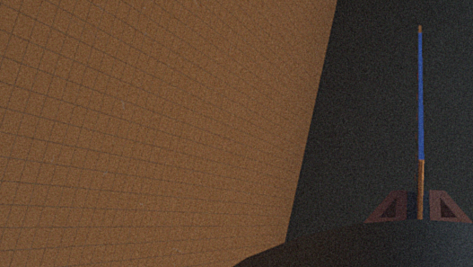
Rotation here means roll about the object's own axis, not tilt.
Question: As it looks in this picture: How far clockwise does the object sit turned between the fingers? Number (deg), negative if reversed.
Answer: +1
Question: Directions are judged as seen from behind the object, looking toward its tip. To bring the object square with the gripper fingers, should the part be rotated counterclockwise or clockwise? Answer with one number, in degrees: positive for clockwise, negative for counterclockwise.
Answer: -1
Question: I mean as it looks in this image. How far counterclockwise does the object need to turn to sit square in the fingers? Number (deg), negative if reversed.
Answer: +1
